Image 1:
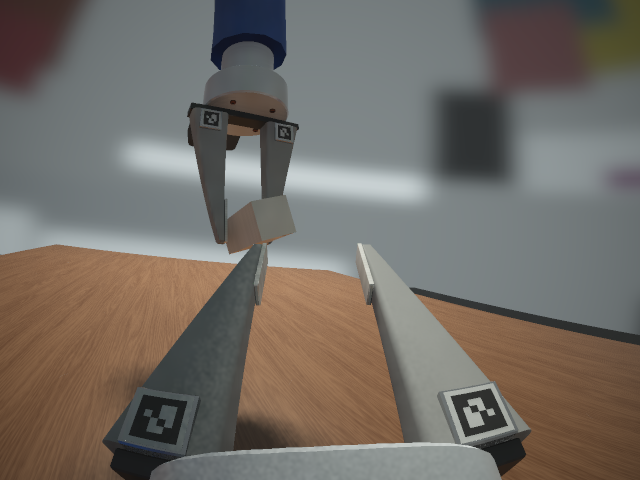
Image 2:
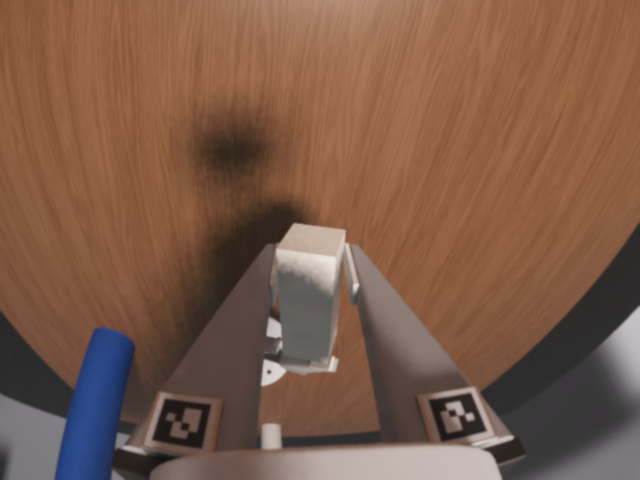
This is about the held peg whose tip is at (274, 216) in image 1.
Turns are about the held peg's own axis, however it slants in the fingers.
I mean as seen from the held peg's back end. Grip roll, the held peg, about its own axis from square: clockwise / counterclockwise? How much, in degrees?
Clockwise, 15.4°

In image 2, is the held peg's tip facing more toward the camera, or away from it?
Away

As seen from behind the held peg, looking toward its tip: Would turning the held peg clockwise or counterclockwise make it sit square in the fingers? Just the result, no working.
Counterclockwise

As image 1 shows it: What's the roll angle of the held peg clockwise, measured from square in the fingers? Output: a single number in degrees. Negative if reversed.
-15.4

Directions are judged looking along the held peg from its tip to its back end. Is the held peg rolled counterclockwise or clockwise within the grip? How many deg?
Counterclockwise, 15.4°
